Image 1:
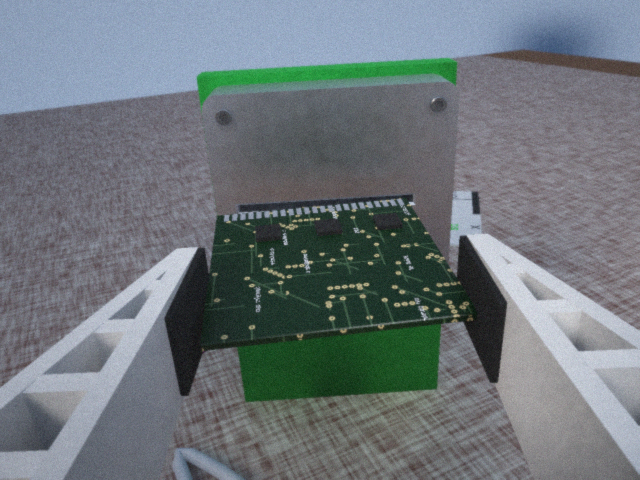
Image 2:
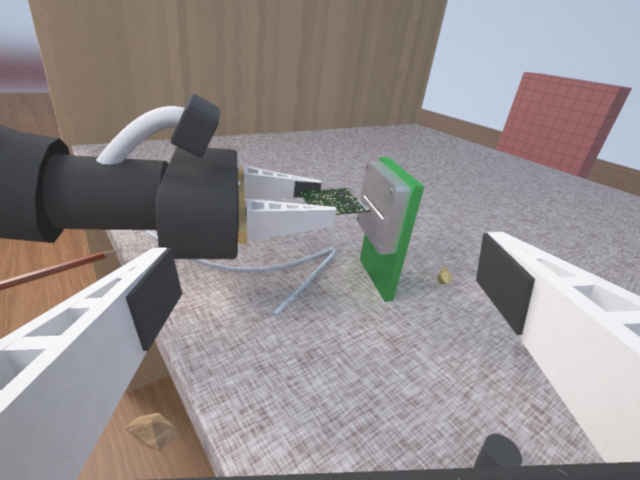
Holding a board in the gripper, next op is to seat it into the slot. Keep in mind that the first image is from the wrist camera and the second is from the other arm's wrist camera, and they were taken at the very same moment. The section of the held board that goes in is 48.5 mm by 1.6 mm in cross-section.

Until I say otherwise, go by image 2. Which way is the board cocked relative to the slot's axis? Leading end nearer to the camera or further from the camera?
further
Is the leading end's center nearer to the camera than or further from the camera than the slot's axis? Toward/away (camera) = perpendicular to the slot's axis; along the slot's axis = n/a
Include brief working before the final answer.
Image 2: leading end at (359,199), slot at (372,204)
Image 1: leading end at (313,209), slot at (326,204)
Let g be the gap along the axis, d the offset away from image 2's camera, and s the offset downward in image 2
s ≈ -5.1 mm
In image 2 it looks 11.7 mm out along the axis: 0.92 g + 0.4 d = 11.7
In image 1 it looks -3.5 mm across the axis (right is positive): -0.93 d + 0.36 s = -3.5
Solving: g = 11.9 mm, d = 1.8 mm
Answer: further
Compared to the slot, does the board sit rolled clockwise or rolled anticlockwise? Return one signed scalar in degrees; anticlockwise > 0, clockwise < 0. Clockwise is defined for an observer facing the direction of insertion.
0
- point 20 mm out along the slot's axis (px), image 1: (329,235)
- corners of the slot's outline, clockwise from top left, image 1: (237,206), (413,195), (413,202), (238,213)
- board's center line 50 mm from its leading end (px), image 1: (342,332)
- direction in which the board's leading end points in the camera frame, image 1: [-0.12, -0.48, 0.87]
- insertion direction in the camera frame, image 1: [-0.04, -0.44, 0.90]
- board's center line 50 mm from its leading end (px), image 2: (306,203)
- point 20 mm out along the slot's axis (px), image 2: (352,204)
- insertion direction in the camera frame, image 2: [0.96, -0.03, 0.26]
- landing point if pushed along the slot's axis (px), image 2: (372,199)
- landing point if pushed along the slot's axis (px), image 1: (311,192)
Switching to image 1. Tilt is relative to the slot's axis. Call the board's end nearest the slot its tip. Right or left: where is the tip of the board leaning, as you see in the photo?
left
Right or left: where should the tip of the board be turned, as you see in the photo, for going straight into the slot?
right
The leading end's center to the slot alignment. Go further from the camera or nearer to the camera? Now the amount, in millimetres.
further, 4.0 mm
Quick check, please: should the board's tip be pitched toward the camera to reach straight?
No
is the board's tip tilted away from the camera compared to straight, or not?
no
